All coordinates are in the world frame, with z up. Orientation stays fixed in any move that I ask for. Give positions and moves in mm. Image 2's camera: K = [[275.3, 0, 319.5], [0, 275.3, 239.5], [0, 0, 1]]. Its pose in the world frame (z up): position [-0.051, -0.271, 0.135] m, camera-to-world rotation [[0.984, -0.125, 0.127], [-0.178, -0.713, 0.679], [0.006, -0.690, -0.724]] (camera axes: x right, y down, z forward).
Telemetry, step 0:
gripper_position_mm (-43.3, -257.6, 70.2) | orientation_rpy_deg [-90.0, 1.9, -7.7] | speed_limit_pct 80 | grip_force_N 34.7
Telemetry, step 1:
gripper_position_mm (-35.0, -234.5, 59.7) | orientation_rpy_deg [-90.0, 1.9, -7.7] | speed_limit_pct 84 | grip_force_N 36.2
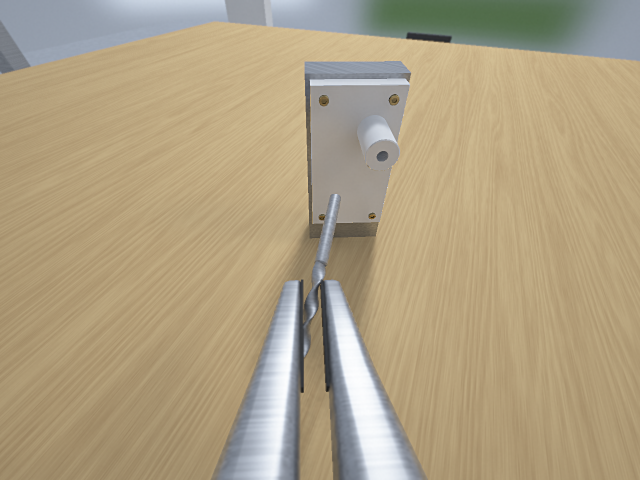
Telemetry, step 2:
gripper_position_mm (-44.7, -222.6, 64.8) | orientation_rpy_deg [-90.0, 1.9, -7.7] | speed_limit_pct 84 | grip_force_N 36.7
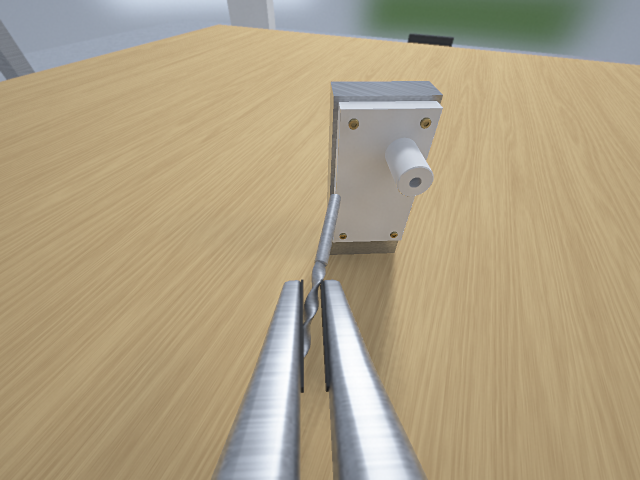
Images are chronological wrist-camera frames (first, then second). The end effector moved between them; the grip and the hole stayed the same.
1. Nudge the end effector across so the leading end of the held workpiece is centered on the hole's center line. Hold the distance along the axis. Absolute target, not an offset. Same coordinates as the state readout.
(-15.0, -226.6, 69.3)
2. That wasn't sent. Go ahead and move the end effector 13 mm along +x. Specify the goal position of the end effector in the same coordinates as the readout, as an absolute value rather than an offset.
(-31.7, -222.6, 64.8)
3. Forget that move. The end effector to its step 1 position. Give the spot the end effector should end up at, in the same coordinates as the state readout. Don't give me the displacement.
(-35.0, -234.5, 59.7)
